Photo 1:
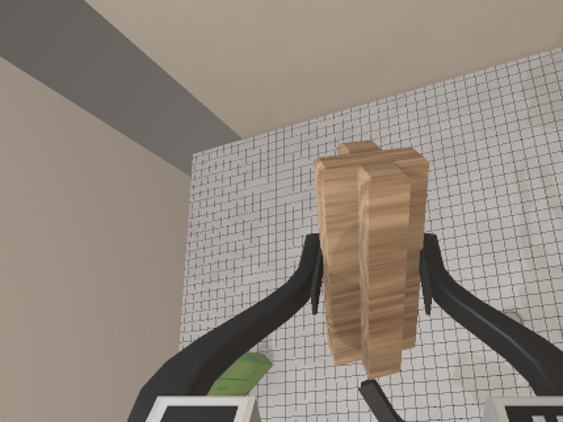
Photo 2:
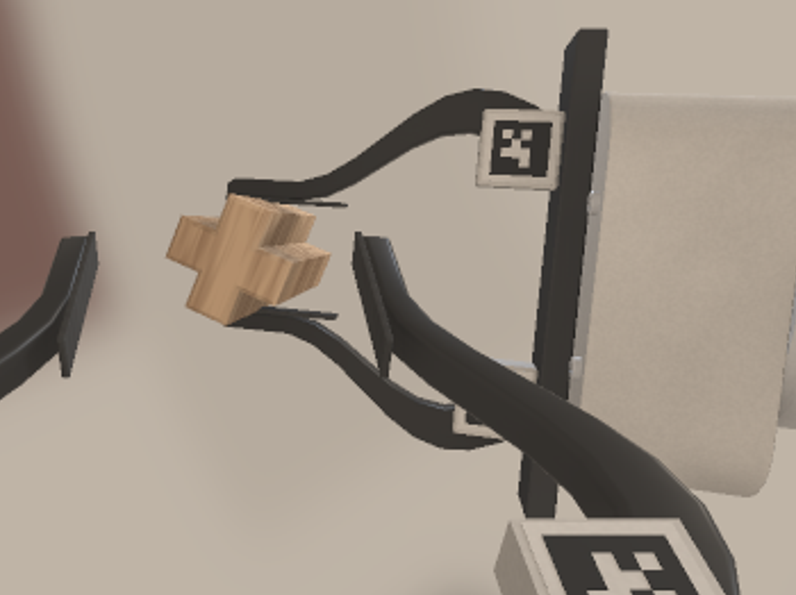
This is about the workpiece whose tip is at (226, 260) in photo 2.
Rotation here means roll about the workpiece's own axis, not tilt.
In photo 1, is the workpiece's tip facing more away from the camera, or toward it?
away

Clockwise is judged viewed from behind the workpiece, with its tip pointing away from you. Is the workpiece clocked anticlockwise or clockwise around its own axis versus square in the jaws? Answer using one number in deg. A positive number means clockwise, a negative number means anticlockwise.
-18

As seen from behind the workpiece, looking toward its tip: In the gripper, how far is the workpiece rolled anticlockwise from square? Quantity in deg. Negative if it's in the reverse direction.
18

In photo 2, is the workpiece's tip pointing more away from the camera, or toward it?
toward
